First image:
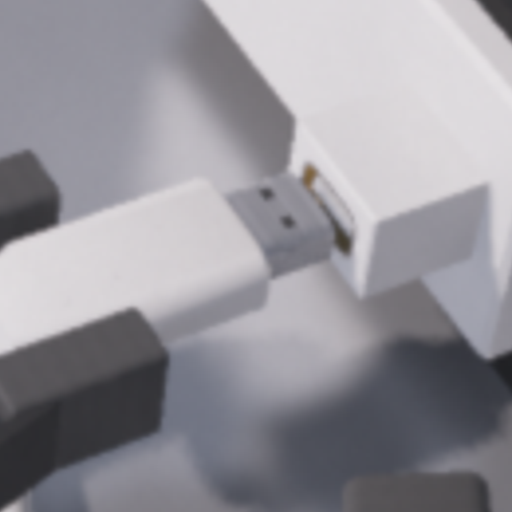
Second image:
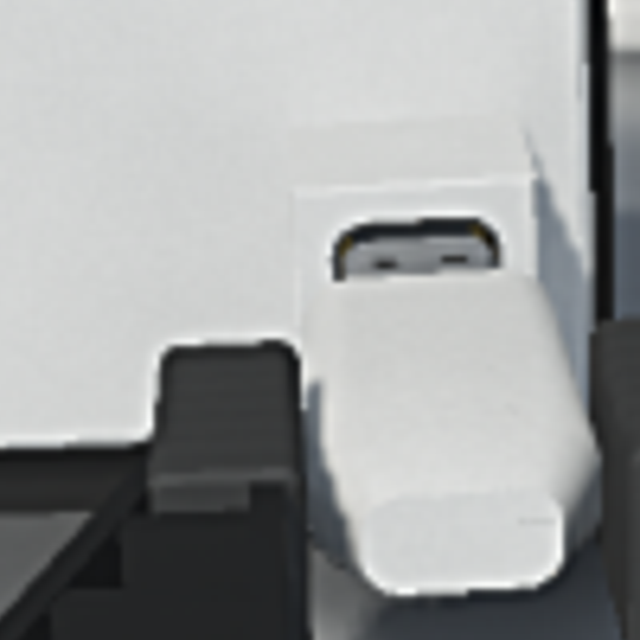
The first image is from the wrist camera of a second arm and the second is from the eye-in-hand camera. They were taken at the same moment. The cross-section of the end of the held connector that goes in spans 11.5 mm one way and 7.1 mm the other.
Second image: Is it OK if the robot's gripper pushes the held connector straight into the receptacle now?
Yes. It's lined up and straight, so guide it straight in.
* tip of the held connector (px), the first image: [310, 214]
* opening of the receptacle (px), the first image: [327, 209]
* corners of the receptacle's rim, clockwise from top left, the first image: [306, 156], [356, 222], [348, 263], [299, 197]
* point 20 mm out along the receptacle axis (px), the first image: [185, 260]
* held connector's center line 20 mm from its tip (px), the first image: [167, 265]
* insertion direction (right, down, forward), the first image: [0.88, -0.30, 0.36]
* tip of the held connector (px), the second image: [418, 282]
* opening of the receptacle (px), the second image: [417, 272]
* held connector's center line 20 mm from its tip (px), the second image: [436, 387]
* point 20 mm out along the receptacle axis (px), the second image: [434, 374]
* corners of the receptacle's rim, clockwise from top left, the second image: [336, 230], [493, 221], [496, 313], [341, 322]
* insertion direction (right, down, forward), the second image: [0.10, -0.27, 0.96]
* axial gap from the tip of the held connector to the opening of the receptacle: 2 mm
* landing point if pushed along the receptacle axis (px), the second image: [416, 270]
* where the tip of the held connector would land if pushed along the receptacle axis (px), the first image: [327, 208]
